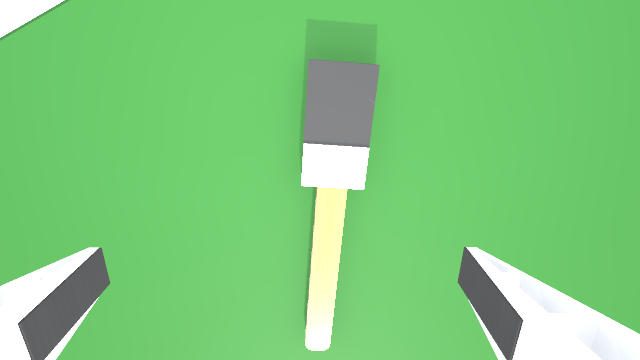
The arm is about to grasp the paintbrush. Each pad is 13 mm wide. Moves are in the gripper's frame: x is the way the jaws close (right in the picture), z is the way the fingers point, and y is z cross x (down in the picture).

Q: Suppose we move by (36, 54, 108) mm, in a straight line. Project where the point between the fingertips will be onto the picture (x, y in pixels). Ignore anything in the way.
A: (354, 239)

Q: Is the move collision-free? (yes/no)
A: yes

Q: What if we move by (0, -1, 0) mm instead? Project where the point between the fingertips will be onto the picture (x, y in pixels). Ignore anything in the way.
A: (285, 262)

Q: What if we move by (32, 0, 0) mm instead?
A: (388, 265)
